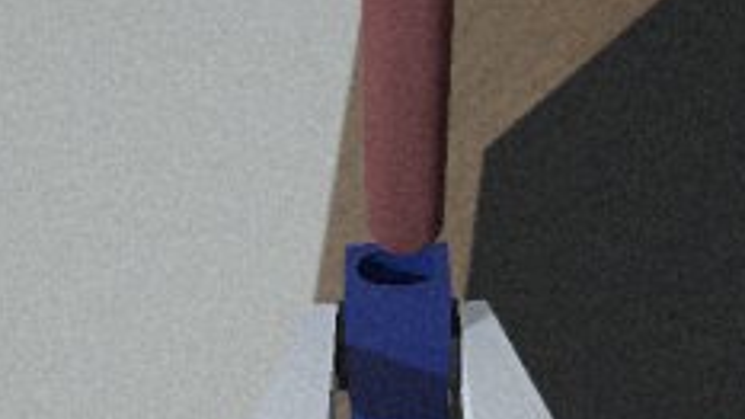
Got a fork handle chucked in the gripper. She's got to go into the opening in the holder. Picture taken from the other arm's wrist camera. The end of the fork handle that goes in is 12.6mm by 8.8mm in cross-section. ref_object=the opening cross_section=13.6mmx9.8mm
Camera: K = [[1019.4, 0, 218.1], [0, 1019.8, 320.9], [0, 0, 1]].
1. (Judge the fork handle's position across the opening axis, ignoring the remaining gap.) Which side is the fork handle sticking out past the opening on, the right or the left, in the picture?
right

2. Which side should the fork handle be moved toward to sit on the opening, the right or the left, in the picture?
left

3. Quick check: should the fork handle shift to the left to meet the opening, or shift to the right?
It should shift to the left.

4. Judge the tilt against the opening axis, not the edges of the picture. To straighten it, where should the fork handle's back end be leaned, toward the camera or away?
It should be leaned away from the camera.

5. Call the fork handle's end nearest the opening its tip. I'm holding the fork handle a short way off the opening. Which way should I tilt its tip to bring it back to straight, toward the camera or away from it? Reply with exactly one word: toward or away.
toward

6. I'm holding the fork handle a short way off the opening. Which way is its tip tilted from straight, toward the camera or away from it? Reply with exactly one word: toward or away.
away
